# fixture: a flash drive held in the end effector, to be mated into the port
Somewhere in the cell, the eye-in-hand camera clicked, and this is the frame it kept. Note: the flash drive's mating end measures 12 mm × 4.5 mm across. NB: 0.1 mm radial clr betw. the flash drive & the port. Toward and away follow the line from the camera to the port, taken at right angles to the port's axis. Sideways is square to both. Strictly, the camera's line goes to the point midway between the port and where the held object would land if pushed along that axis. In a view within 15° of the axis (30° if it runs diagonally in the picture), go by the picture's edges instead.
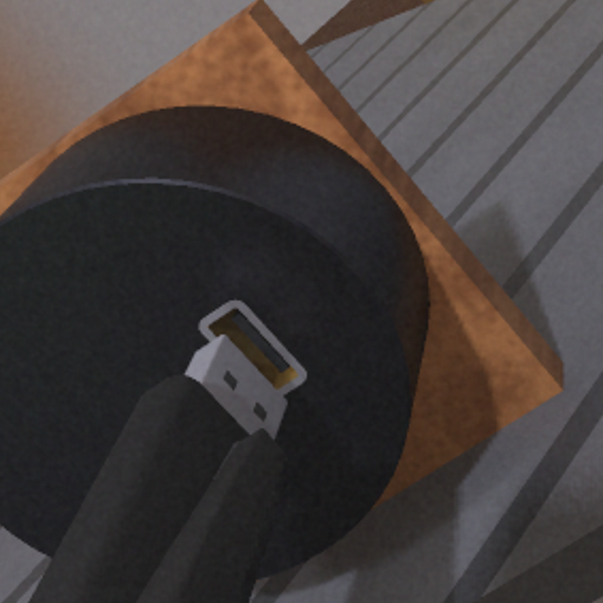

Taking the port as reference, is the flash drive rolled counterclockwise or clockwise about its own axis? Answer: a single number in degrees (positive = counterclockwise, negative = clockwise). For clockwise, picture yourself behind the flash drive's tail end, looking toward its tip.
0
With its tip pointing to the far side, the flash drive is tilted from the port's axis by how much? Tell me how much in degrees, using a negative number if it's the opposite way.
0
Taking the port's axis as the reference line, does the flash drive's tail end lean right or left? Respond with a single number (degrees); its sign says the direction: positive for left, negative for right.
0
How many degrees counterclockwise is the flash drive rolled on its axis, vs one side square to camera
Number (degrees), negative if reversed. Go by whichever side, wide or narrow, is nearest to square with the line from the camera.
-31
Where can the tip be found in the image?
[242, 376]
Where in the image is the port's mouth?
[253, 350]
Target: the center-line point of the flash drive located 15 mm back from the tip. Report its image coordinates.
[207, 458]
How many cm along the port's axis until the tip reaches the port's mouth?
0.55 cm
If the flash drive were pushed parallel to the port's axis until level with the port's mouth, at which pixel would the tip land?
[253, 351]
